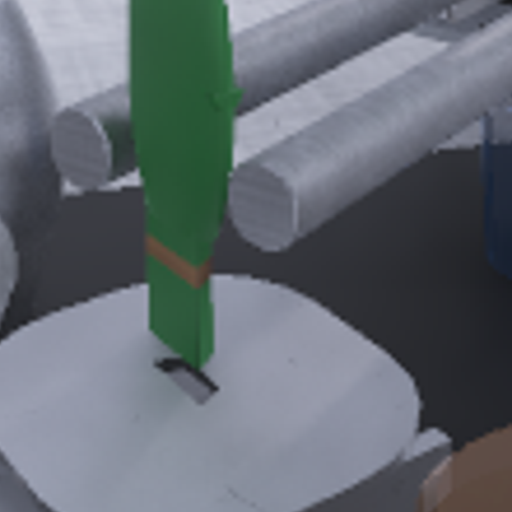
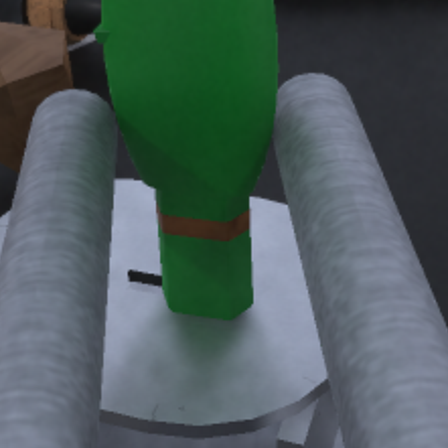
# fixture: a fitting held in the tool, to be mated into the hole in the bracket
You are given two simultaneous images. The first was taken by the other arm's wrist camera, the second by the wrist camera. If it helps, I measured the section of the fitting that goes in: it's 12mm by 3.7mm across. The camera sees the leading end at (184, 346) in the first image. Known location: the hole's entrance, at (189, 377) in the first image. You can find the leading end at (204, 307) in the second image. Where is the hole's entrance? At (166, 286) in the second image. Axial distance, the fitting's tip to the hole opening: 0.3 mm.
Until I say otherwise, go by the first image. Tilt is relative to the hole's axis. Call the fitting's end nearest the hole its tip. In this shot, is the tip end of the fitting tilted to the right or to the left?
It's tilted to the left.
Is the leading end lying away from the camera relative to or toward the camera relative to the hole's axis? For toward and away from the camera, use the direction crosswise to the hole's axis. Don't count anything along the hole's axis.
Away
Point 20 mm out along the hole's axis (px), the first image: (180, 230)
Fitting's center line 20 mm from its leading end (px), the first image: (182, 203)
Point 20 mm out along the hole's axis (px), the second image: (160, 149)
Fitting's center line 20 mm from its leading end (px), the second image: (196, 168)
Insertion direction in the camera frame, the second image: [0.02, 0.95, 0.32]
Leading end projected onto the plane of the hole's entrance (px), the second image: (204, 309)
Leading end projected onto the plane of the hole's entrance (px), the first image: (185, 348)
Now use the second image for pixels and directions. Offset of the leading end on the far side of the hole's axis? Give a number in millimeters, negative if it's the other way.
-5.0
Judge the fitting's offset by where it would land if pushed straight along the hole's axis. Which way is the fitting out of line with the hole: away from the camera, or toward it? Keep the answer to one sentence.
It is out of line toward the camera.
